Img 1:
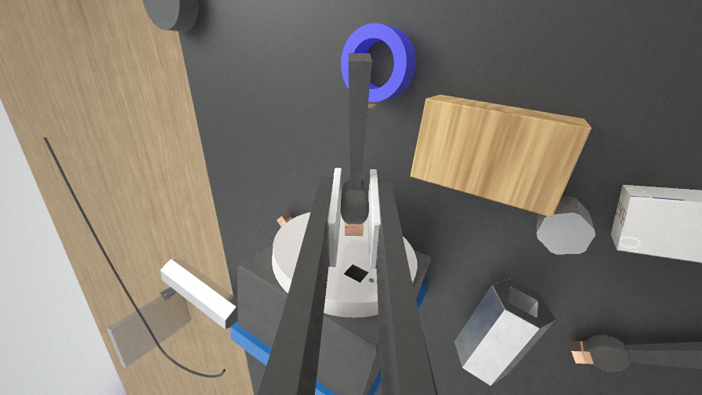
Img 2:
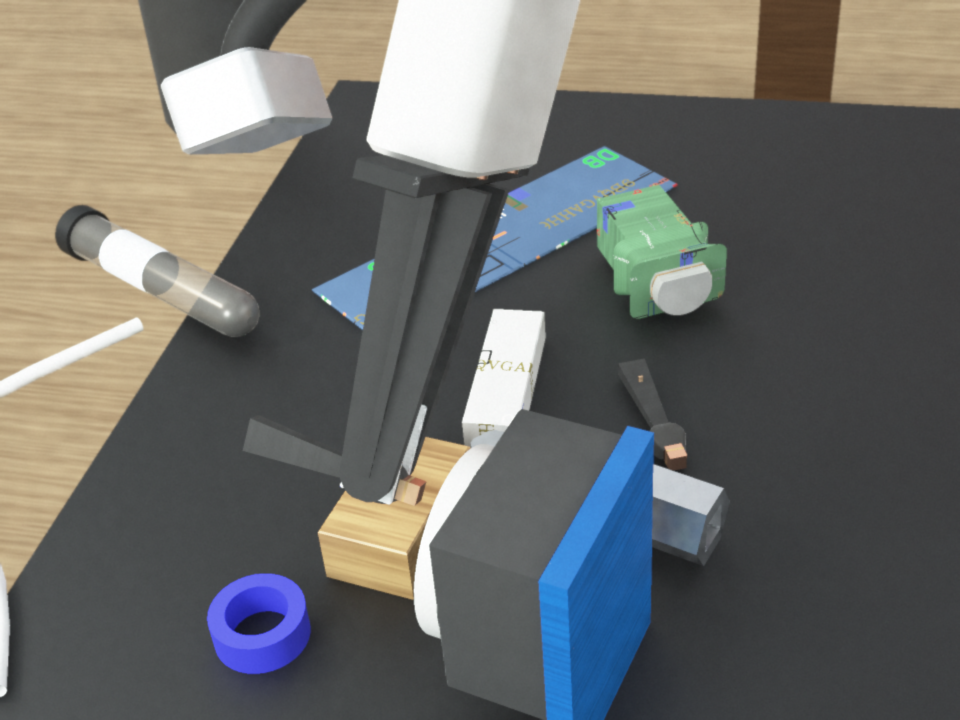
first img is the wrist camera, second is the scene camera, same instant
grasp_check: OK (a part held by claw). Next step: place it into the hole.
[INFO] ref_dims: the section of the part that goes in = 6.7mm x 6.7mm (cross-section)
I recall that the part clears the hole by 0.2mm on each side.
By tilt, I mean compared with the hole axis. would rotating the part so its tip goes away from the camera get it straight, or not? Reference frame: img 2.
no

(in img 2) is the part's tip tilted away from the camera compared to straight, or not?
yes

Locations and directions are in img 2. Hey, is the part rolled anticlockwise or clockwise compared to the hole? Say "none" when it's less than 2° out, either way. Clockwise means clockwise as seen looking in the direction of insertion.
Anticlockwise

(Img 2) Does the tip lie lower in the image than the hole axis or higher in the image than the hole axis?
Lower

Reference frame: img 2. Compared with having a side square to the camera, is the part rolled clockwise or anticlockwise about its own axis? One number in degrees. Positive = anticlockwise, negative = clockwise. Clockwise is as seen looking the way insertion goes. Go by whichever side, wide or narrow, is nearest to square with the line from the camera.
-20

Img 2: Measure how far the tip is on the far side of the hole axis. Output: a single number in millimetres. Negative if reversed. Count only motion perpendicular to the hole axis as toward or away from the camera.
-2

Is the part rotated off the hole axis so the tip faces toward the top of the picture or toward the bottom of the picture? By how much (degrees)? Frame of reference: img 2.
3° down

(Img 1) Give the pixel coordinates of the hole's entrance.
[356, 273]

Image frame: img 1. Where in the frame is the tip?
[353, 230]

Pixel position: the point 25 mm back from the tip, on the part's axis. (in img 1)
[355, 172]

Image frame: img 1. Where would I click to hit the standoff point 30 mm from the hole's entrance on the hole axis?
[371, 206]

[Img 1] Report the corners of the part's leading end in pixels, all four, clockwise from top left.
[345, 224], [362, 224], [363, 236], [344, 236]

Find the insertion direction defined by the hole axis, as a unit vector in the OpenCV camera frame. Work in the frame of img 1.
[-0.16, 0.87, 0.46]

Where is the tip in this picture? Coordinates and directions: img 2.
[420, 493]

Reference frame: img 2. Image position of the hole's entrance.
[474, 489]

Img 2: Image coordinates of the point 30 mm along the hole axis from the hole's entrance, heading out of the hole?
[390, 465]

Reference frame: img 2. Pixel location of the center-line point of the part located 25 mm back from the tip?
[349, 468]

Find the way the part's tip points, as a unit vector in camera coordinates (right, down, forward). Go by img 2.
[0.93, 0.31, -0.22]

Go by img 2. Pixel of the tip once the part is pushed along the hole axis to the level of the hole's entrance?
[466, 507]

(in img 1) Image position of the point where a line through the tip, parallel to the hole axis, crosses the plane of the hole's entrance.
[347, 263]

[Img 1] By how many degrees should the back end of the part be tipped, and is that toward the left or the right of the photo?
7°, toward the right.

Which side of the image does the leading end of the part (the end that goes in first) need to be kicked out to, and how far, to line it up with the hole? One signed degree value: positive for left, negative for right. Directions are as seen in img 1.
7°
